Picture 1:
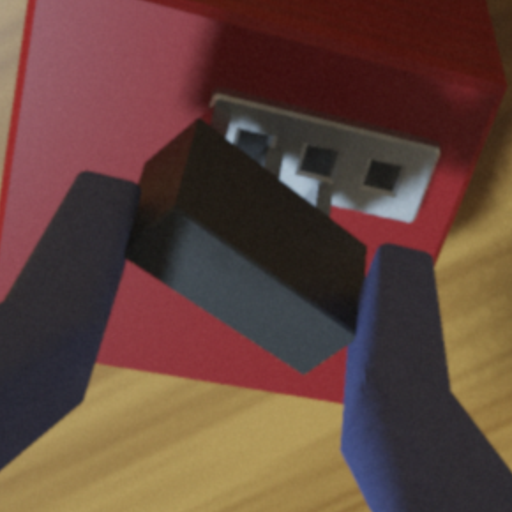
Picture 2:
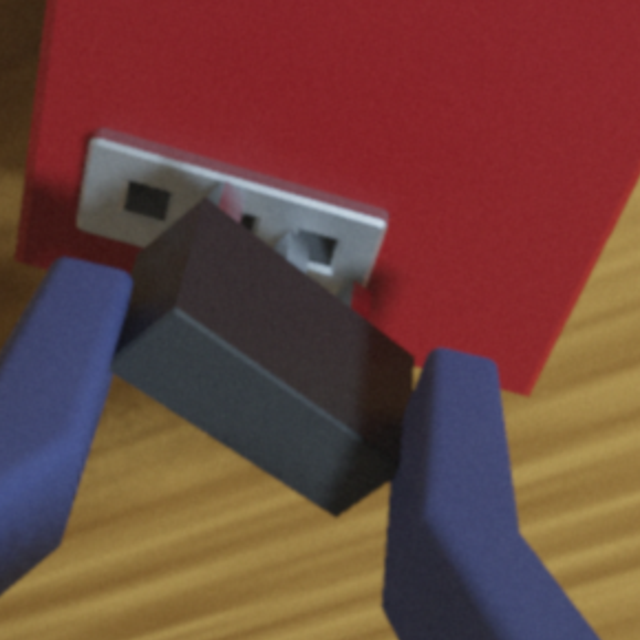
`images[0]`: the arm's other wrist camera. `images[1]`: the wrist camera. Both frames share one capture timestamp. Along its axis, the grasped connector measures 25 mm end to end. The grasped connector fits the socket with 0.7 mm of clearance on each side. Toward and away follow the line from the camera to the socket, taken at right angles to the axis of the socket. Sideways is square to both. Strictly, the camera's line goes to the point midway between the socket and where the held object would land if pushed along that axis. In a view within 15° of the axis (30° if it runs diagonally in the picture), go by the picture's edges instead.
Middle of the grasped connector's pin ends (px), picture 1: (269, 156)
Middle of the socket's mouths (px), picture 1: (318, 163)
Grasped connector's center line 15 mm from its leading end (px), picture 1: (254, 237)
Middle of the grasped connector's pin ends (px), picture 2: (292, 245)
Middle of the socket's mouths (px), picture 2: (231, 228)
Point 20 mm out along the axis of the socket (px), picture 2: (184, 379)
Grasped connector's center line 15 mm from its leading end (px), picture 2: (274, 346)
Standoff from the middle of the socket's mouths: 0.4 mm
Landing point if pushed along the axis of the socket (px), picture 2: (293, 242)
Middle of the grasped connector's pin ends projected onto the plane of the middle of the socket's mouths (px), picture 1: (269, 154)

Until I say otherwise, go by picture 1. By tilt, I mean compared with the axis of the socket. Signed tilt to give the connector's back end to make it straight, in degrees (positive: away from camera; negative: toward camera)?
-5°

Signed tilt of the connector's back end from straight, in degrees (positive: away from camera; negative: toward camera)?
+5°

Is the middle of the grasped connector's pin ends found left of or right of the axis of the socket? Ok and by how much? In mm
5.9 mm left

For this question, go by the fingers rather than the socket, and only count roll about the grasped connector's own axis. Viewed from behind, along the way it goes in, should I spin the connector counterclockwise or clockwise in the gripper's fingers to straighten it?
counterclockwise

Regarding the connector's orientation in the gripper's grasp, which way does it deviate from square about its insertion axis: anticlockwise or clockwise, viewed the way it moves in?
Clockwise

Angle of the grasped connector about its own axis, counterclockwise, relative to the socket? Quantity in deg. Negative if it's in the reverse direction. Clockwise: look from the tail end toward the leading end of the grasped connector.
-29

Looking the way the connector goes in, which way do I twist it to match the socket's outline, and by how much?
Counterclockwise, 29°

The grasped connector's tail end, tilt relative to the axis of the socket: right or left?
Left

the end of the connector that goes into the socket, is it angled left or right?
right

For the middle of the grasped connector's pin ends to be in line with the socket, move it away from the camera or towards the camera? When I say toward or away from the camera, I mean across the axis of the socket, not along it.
Away
